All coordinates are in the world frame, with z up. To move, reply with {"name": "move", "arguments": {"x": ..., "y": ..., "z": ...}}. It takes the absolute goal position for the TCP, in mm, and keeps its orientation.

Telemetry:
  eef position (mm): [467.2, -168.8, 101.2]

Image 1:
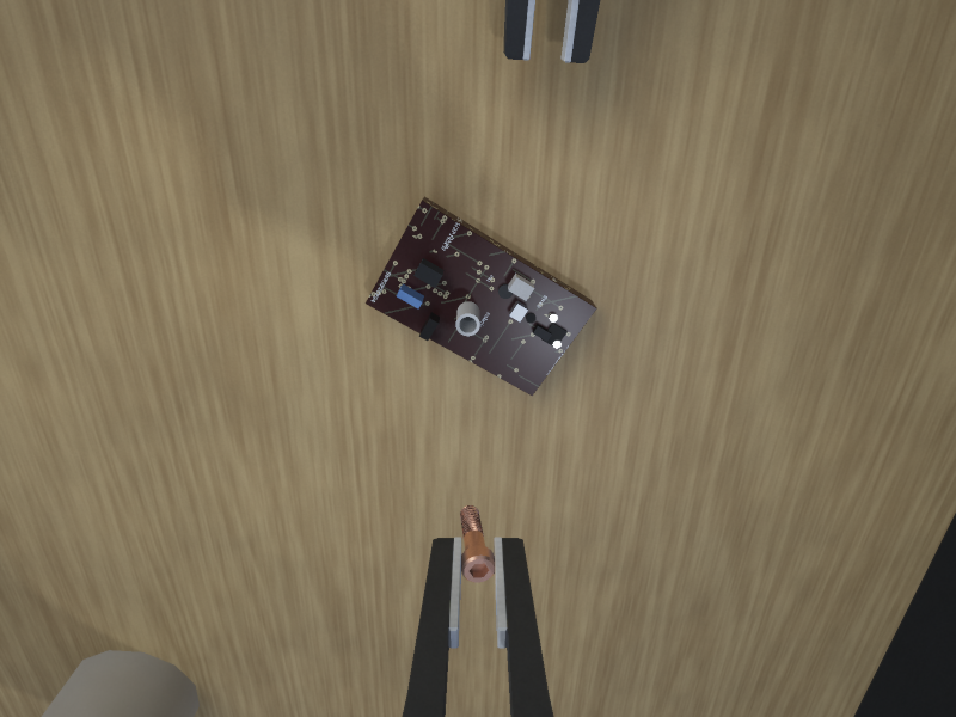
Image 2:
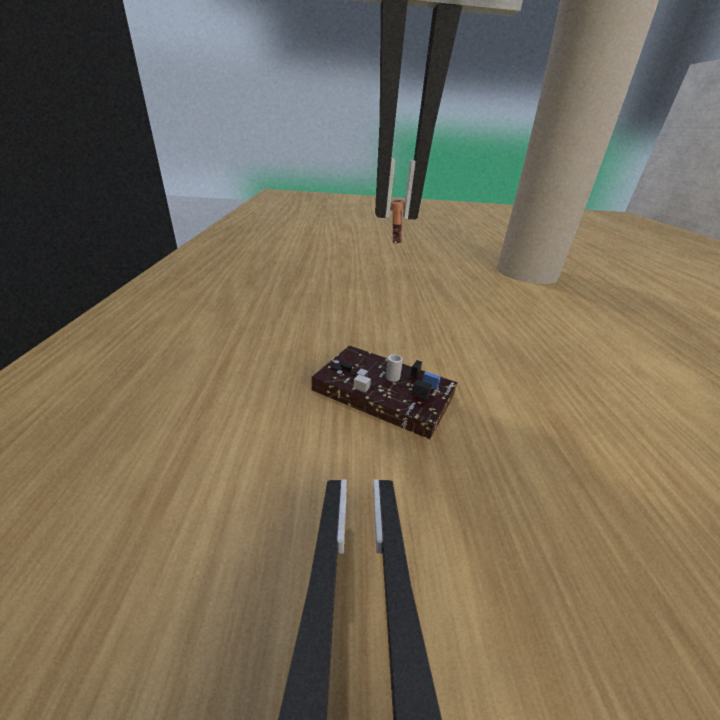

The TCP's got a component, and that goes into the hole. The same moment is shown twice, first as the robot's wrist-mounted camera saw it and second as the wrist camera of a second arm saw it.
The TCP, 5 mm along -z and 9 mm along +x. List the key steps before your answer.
Now at [467.2, -168.8, 101.2]
Move by [9.0, 0.0, -5.0]
x: 467.2 + 9.0 = 476.2
y: -168.8 + 0.0 = -168.8
z: 101.2 - 5.0 = 96.2
Final answer: {"name": "move", "arguments": {"x": 476.2, "y": -168.8, "z": 96.2}}
